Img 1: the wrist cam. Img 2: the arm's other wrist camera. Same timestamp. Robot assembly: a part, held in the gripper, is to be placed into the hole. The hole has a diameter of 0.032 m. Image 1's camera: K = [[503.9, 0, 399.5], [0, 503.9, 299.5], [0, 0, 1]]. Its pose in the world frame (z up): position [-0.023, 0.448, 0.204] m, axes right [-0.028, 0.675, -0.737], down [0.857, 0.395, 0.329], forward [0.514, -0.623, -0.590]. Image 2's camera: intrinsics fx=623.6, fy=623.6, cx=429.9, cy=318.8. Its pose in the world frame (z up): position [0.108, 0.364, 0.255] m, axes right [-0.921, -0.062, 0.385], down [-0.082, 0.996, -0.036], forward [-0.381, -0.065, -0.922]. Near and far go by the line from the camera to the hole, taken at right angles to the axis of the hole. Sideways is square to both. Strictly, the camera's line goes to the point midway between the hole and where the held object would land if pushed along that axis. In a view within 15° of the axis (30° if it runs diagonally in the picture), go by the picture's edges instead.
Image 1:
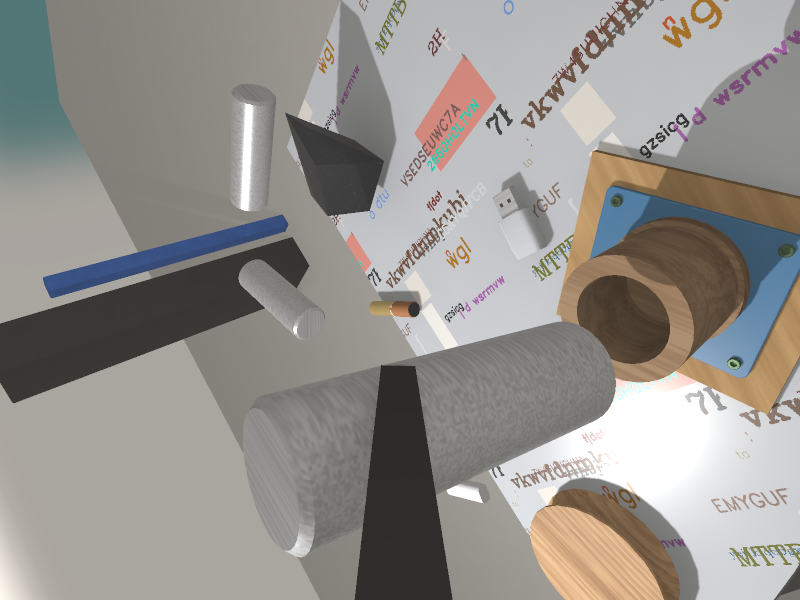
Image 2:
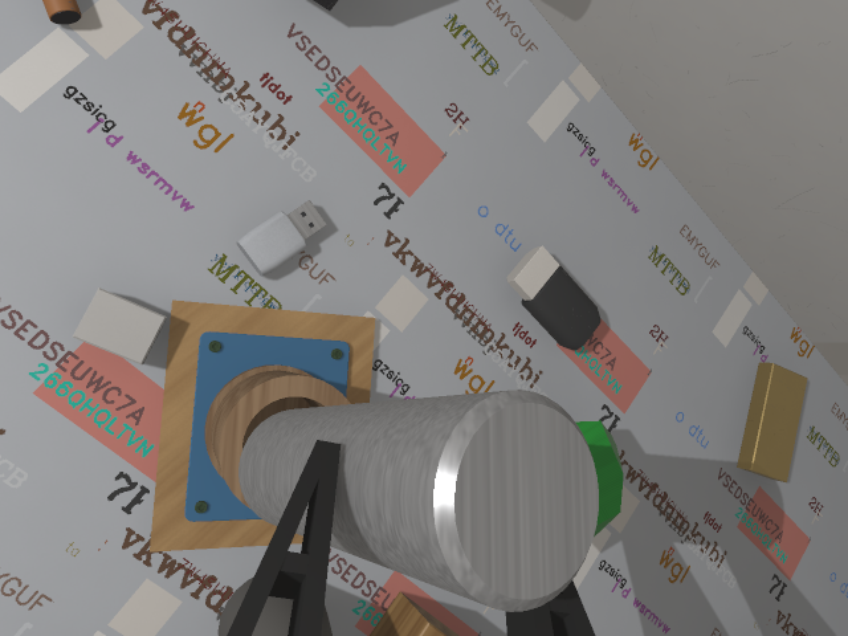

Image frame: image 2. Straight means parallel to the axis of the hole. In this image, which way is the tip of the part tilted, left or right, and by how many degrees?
Left, 9.9 degrees
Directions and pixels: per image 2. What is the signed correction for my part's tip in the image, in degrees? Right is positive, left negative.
9.9°
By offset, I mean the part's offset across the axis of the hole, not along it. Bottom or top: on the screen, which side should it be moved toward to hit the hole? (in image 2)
top
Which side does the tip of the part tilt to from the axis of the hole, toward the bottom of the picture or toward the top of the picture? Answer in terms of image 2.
Down
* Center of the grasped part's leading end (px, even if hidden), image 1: (571, 371)
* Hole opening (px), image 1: (620, 320)
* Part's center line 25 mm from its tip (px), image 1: (517, 390)
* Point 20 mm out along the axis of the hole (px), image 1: (589, 342)
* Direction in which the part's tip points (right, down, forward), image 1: [0.80, -0.13, 0.58]
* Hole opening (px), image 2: (293, 446)
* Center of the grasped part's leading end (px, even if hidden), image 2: (294, 466)
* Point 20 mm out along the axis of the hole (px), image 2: (306, 456)
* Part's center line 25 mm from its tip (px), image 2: (330, 471)
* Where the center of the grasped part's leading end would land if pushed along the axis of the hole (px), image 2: (276, 449)
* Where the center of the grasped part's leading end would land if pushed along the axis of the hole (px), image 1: (619, 334)
